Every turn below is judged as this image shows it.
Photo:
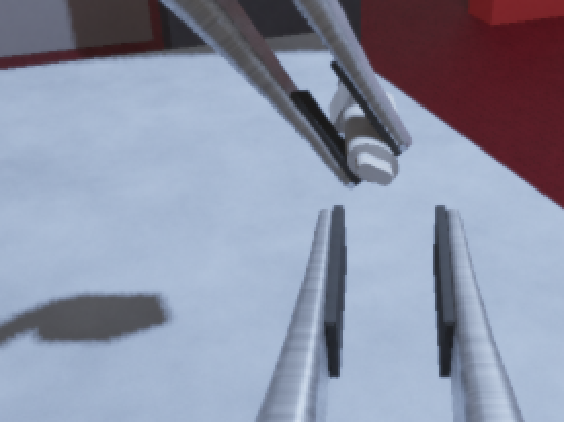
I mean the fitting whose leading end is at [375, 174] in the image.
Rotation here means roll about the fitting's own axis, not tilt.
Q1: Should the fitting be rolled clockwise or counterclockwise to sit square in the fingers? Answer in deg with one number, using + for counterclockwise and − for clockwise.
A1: -25
